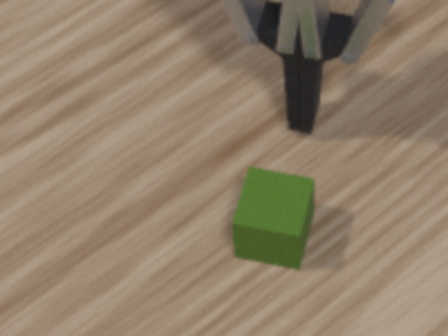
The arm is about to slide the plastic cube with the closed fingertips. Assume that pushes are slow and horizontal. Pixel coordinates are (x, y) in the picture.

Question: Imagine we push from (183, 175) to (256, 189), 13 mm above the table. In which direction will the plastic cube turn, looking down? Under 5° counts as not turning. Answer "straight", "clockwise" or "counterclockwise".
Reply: clockwise

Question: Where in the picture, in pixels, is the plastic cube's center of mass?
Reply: (274, 218)

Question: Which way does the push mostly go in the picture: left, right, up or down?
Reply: right
